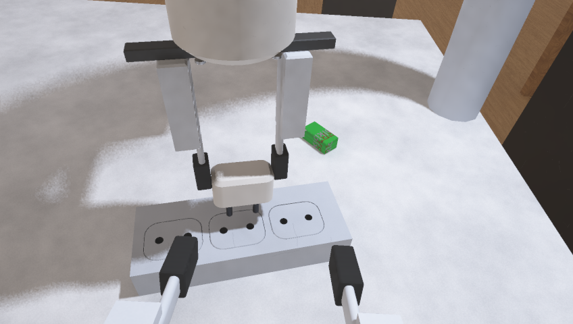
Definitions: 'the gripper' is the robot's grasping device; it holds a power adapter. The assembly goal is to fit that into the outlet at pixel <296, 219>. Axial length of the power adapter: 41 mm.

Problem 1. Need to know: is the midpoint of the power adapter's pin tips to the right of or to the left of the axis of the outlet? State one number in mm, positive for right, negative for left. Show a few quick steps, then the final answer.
Tip at x=242, y=213, outlet at x=296, y=219
Gap along the axis ≈ 6.4 mm
Pushed straight in, it lands at x=243, y=218
Its miss has a component of 53.2 px left
Scale that way ≈ 1.36 px/mm
Offset = 53.2 / 1.36 = 39.1 mm
Answer: -39.1
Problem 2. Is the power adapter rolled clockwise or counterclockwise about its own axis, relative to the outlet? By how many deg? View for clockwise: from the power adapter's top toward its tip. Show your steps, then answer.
Across its tip, its midline runs from x=226, y=215 to x=258, y=211
Matched to the outlet, that would run from x=226, y=215 to x=258, y=211
So it's rolled about 0°
Answer: 0°
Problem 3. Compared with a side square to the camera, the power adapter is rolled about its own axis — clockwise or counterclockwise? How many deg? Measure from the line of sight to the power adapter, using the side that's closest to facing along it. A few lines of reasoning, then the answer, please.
Across its tip, its midline runs from x=226, y=215 to x=258, y=211
Square to the camera, that would run from x=226, y=213 to x=258, y=212
So it's rolled about 8° counterclockwise
Answer: Counterclockwise, 8°
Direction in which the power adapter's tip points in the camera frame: [-0.07, 0.77, 0.64]
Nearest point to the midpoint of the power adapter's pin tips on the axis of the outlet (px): x=296, y=213
